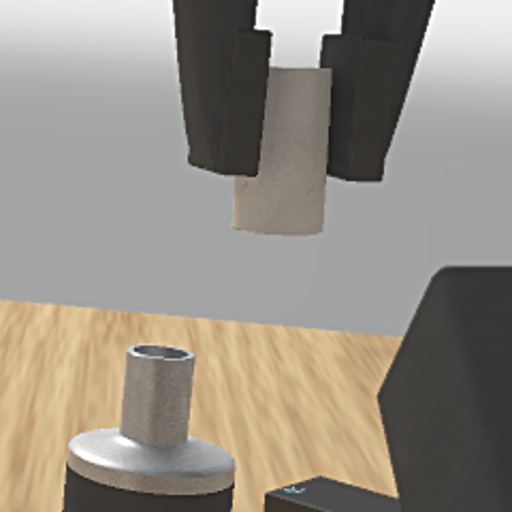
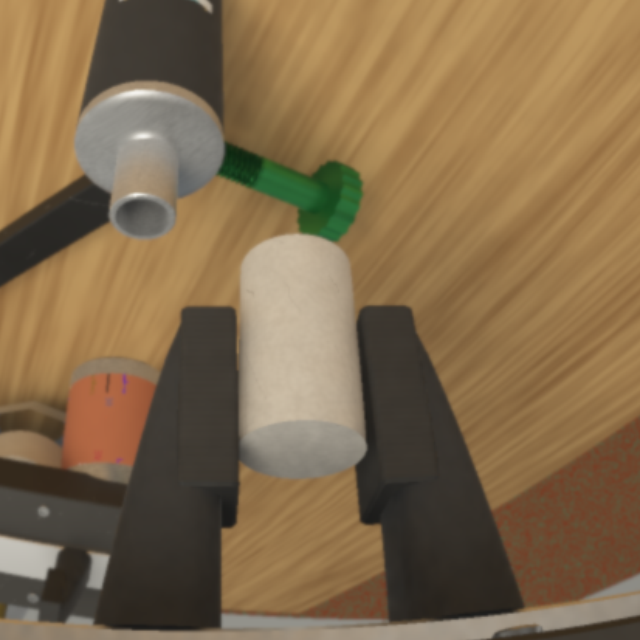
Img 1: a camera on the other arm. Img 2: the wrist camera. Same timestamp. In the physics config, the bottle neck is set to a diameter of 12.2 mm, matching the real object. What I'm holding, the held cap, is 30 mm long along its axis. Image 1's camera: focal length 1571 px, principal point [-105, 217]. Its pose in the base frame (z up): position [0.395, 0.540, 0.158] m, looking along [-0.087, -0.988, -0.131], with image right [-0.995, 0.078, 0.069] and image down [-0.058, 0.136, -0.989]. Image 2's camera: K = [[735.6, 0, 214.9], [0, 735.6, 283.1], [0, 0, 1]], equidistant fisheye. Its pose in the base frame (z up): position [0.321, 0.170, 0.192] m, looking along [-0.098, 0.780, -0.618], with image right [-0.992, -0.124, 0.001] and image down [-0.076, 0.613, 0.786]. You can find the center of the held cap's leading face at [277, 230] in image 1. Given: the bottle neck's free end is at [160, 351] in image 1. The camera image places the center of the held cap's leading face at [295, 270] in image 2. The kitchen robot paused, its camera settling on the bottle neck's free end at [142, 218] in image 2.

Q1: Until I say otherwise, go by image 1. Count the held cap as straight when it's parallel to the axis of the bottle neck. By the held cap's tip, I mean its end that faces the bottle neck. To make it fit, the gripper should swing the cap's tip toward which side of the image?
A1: Left

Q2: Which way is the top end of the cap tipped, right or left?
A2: It's tipped left.

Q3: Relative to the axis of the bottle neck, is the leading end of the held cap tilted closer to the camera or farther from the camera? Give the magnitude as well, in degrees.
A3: Closer, 1 deg

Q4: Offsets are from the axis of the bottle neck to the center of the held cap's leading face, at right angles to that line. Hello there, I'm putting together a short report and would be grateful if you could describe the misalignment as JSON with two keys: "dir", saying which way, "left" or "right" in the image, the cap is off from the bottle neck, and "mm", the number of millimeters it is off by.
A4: {"dir": "right", "mm": 19}

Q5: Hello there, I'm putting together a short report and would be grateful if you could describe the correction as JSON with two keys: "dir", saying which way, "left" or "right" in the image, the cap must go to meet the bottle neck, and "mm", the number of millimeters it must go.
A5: {"dir": "left", "mm": 19}

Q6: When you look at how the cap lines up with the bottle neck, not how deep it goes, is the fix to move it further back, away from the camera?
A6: No

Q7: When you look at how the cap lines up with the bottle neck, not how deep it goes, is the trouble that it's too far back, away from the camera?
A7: Yes

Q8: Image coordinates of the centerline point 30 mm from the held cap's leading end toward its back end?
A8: [285, 69]

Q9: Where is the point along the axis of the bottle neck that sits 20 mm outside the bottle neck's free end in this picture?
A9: [171, 241]

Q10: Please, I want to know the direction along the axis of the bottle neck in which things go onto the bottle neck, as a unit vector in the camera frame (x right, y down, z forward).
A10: [-0.07, 0.99, 0.13]

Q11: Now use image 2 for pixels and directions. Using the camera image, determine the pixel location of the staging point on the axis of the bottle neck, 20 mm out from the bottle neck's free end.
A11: [135, 306]

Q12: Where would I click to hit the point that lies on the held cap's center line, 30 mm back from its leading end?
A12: [301, 448]

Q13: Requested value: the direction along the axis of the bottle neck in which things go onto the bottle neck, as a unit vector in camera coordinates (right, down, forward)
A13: [0.00, -0.79, 0.62]

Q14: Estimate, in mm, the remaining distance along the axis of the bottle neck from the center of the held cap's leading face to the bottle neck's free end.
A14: 21 mm

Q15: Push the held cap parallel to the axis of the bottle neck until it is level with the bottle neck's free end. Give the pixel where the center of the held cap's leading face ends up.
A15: [286, 173]

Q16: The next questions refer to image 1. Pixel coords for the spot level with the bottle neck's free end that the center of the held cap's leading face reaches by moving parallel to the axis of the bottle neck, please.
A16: [265, 341]

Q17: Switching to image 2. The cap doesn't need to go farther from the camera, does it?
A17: Yes, it does.

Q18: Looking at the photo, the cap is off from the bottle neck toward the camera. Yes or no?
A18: Yes

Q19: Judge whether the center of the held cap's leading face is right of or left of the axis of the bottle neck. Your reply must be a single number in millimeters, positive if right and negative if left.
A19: 25

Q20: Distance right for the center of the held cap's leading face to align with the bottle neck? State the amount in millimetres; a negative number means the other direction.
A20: -25
